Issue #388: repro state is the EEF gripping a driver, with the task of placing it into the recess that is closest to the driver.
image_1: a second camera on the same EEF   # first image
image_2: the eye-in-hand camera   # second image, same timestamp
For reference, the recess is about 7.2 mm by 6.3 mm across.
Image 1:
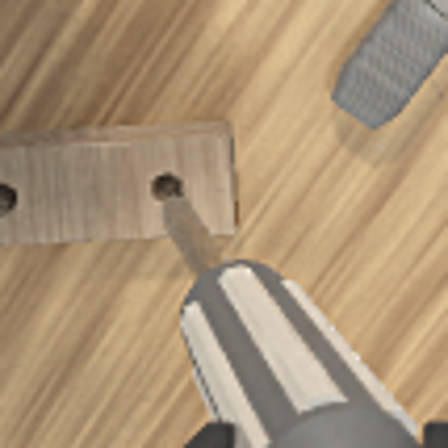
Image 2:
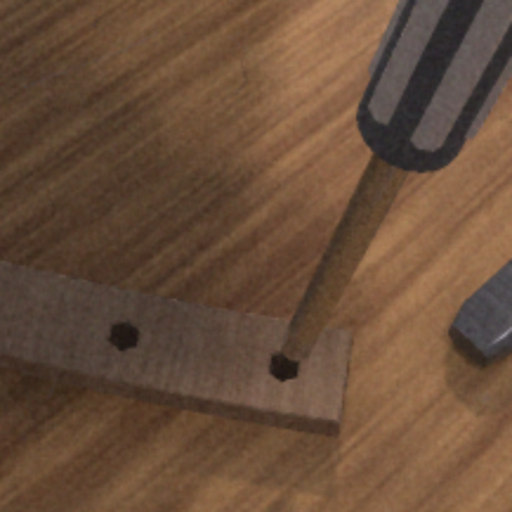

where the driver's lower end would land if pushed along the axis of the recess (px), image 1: [180, 189]
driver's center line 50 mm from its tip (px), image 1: [209, 268]
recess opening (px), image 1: [167, 190]
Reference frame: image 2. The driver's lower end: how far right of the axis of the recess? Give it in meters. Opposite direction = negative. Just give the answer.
0.0025
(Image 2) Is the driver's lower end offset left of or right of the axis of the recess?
right
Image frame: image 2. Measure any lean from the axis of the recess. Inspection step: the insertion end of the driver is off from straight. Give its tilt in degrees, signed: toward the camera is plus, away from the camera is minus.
5°
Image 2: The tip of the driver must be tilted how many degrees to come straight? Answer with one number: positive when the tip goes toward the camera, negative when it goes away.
-5°
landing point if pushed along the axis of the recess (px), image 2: [295, 368]
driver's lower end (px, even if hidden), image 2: [294, 349]
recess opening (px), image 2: [283, 366]
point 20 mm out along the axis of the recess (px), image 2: [280, 333]
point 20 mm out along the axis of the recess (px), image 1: [158, 223]
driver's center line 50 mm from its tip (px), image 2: [357, 227]
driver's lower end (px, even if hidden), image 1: [174, 209]
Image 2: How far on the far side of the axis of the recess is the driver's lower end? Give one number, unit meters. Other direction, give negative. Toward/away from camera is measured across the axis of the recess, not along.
-0.0006
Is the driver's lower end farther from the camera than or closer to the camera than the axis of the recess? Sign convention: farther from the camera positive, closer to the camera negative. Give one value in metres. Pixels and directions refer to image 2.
-0.0006
